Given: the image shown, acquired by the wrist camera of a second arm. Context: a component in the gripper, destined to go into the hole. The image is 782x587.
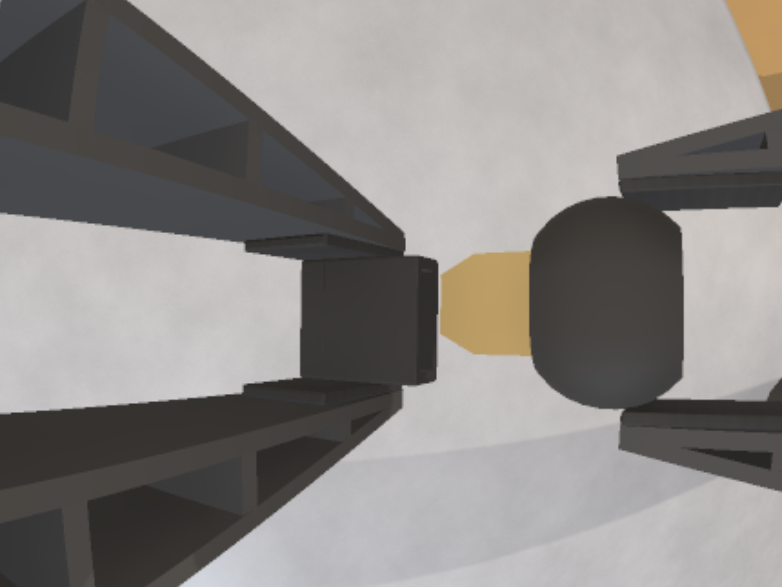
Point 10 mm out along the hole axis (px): (479, 321)
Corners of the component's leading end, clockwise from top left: (440, 274), (446, 276), (446, 333), (440, 334)
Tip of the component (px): (443, 304)
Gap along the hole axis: 3.3 mm
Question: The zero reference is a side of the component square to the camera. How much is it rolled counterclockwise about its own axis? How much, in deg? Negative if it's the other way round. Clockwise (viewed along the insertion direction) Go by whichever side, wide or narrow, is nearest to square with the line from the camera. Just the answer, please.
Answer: -2
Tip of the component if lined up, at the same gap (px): (444, 320)
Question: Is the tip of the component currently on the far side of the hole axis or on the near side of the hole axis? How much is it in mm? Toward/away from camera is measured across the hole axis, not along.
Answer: 0.5 mm to the near side
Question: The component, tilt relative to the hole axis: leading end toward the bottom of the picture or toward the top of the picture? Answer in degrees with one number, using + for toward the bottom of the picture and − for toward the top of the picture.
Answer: 0
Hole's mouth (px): (428, 320)
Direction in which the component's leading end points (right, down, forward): [-0.82, 0.01, 0.57]
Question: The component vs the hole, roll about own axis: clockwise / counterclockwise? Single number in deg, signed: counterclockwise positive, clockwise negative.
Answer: 0
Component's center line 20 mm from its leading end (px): (550, 303)
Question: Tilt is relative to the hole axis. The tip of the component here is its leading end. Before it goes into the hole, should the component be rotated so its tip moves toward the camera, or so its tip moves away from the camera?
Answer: It should be rotated so its tip moves toward the camera.
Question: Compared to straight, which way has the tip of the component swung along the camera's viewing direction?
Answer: Away from the camera
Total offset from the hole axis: 3.0 mm
